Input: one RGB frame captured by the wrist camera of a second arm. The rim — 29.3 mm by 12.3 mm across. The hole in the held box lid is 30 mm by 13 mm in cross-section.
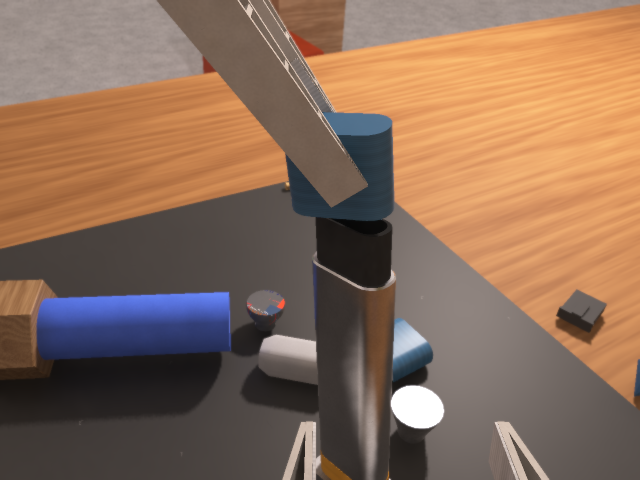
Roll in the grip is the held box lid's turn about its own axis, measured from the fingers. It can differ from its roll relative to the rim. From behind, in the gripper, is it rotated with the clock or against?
with
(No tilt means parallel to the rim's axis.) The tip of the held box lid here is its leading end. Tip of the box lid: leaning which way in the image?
Right
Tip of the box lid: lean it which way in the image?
Left
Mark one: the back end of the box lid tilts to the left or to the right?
left
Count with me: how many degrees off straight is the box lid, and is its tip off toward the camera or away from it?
3.2 degrees, away from the camera.
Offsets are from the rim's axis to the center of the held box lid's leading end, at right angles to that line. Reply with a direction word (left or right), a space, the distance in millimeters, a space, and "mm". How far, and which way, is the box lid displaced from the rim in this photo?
left 3 mm
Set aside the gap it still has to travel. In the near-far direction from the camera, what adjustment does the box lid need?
Move it farther from the camera.
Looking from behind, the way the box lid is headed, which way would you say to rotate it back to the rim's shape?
Clockwise.
